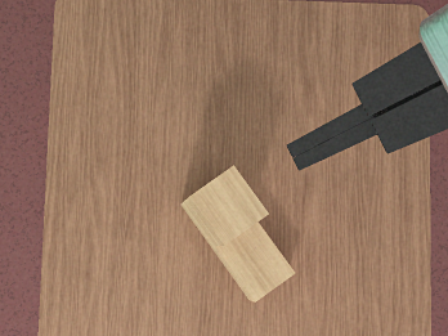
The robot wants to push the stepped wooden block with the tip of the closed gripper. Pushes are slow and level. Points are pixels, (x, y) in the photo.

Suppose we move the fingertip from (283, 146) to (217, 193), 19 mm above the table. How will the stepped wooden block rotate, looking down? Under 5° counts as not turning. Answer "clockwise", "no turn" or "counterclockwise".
counterclockwise
